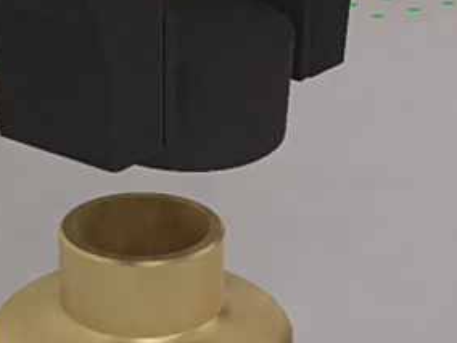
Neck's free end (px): (141, 225)
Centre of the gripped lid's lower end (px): (182, 125)
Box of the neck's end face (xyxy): [61, 192, 221, 261]
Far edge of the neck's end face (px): (142, 192)
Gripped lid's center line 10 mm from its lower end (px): (185, 59)
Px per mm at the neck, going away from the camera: 2.9
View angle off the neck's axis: 64.3 deg
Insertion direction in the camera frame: [0.01, 0.92, 0.39]
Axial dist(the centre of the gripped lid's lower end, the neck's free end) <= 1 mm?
No
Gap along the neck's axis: 19 mm
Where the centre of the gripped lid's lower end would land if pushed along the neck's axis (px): (180, 248)
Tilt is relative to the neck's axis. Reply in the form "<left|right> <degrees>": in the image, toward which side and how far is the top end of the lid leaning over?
right 2.3
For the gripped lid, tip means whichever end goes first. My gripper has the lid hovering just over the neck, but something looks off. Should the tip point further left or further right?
Further right.
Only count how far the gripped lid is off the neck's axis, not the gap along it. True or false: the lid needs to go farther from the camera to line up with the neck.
True
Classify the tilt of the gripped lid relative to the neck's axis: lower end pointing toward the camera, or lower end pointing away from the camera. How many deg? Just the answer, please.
Away, 3.9 deg
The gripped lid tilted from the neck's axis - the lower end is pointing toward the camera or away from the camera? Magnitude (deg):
Away, 3.9 deg
